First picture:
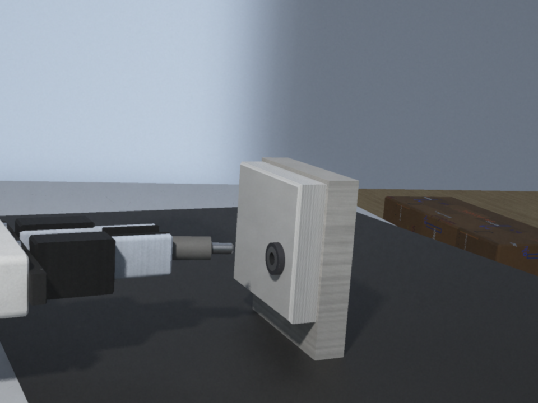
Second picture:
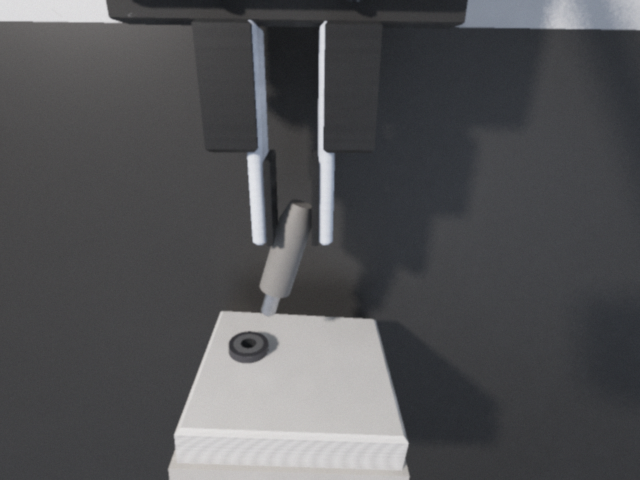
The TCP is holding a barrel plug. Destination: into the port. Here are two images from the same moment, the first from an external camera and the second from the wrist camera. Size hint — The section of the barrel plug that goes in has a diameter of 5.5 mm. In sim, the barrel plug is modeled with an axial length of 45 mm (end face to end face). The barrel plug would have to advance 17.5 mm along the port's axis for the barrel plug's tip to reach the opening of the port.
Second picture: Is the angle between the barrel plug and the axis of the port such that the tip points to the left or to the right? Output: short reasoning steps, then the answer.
Tip at (267, 313)
30 mm back along its center line: (289, 243)
If it were straight, that would be at (269, 239)
The difference has a component of 19.5 px to the right
At about 2.91 px/mm, that's 19.5 / 2.91 = 6.7 mm
Its rear end leans asin(6.7 / 30) = 13° that way, so its tip points to the left
Final answer: Left

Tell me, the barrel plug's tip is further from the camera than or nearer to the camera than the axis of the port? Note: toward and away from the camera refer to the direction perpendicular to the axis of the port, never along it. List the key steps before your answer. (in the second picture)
The second picture: tip at (267, 313), port at (248, 343)
The first picture: tip at (232, 248), port at (271, 258)
Let g be the gap along the axis, d the offset away from the second picture's camera, and s the offset to the right in the second picture
s ≈ 7.0 mm
In the second picture it looks 10.6 mm out along the axis: 0.78 g + 0.62 d - 0.02 s = 10.6
In the first picture it looks -5.9 mm across the axis (down is positive): 0.99 d - 0.17 s = -5.9
Solving: g = 17.6 mm, d = -4.8 mm
Final answer: Nearer

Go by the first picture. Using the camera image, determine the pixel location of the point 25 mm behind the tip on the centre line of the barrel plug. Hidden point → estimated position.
(180, 248)

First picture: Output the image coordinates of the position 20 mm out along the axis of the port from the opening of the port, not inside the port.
(233, 260)

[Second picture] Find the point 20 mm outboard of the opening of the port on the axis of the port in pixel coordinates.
(248, 300)

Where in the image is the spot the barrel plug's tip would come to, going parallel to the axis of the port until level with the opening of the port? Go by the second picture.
(266, 350)

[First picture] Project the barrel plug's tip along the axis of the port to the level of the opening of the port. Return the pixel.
(266, 247)
